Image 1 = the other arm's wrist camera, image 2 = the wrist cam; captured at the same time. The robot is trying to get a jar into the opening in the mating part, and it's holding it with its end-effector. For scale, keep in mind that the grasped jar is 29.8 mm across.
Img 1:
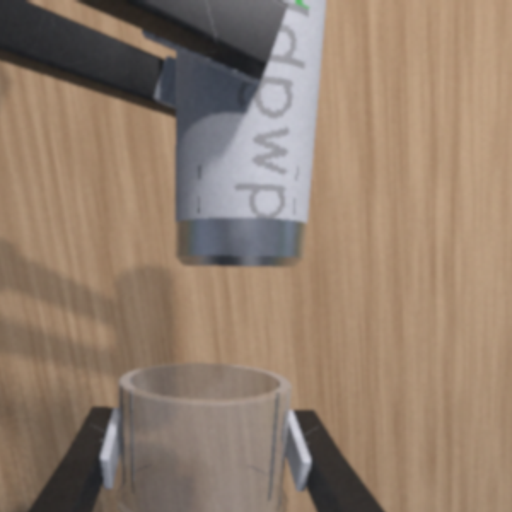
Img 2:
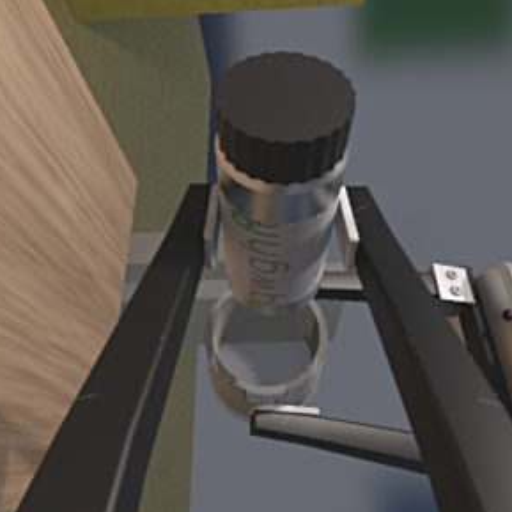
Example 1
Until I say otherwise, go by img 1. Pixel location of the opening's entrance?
[204, 379]
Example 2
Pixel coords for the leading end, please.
[238, 266]
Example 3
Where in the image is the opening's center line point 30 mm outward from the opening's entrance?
[207, 256]
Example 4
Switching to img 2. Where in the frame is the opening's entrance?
[266, 331]
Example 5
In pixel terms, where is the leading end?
[273, 274]
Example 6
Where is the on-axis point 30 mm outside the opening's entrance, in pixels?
[267, 291]
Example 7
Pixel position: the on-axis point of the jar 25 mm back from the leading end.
[276, 230]
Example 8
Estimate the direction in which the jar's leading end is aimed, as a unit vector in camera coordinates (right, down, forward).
[-0.01, 0.63, 0.78]
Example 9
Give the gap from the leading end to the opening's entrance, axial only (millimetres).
27.7
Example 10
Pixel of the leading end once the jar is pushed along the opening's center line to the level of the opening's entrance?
[271, 312]
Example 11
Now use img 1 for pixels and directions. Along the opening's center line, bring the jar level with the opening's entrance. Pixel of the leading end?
[232, 381]
